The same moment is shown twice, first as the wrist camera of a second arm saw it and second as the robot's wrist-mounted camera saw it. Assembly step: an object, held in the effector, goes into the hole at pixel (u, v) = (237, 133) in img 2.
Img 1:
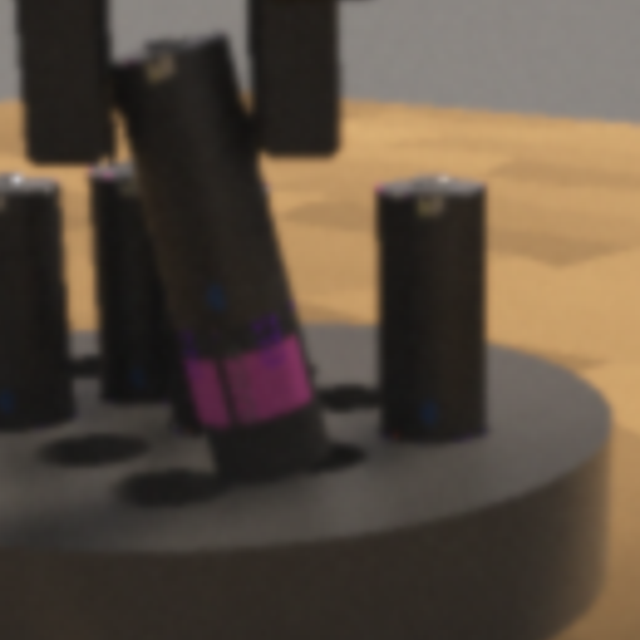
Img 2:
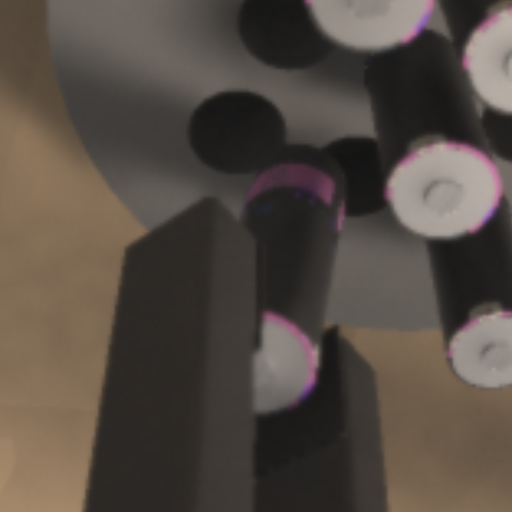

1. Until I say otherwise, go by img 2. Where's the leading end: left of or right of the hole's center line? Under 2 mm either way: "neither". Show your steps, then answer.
Leading end at (300, 186), hole at (237, 133)
Gap along the axis ≈ 1.9 mm
Pushed straight in, it lands at (300, 180)
Its miss has a component of 62.6 px right
Scale that way ≈ 5.11 px/mm
Offset = 62.6 / 5.11 = 12.3 mm
Final answer: Right

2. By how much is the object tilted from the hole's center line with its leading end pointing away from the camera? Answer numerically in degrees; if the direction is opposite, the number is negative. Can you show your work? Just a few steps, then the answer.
Leading end at (300, 186)
50 mm back along its center line: (267, 314)
If it were straight, that would be at (308, 356)
The difference has a component of 38.3 px toward the camera
At about 4.73 px/mm, that's 38.3 / 4.73 = 8.1 mm
Its rear end leans asin(8.1 / 50) = 9° that way, so its leading end points away from the camera
Final answer: 9

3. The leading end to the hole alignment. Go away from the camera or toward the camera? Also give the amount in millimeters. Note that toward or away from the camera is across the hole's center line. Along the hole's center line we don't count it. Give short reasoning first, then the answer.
Img 2: leading end at (300, 186), hole at (237, 133)
Img 1: leading end at (274, 464), hole at (169, 487)
Let g be the gap along the axis, d the offset away from img 2's camera, and s the offset to the right in img 2
s ≈ 12.2 mm
In img 2 it looks 9.9 mm out along the axis: 0.51 g + 0.86 d - 0.05 s = 9.9
In img 1 it looks 2.7 mm out along the axis: 0.95 g - 0.18 d + 0.24 s = 2.7
Solving: g = 1.9 mm, d = 11.1 mm
Final answer: Toward, 11.1 mm

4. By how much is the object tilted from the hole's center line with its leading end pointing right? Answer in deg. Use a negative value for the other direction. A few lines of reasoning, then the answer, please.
Leading end at (300, 186)
50 mm back along its center line: (267, 314)
If it were straight, that would be at (308, 356)
The difference has a component of 41.6 px left
At about 6.27 px/mm, that's 41.6 / 6.27 = 6.6 mm
Its rear end leans asin(6.6 / 50) = 8° that way, so its leading end points right
Final answer: 8
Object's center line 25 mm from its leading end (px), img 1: (234, 310)
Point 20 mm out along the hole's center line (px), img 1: (163, 359)
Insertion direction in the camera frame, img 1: [0.02, 0.96, 0.28]
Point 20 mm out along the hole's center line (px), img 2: (235, 190)
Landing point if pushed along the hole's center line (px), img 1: (274, 475)
